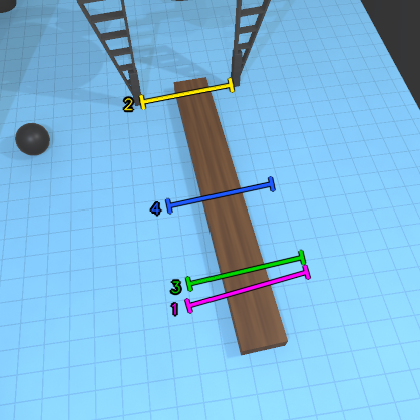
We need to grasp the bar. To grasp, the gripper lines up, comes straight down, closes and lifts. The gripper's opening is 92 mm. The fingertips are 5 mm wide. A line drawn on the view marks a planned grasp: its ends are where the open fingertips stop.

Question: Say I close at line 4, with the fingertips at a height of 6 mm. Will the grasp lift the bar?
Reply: Yes
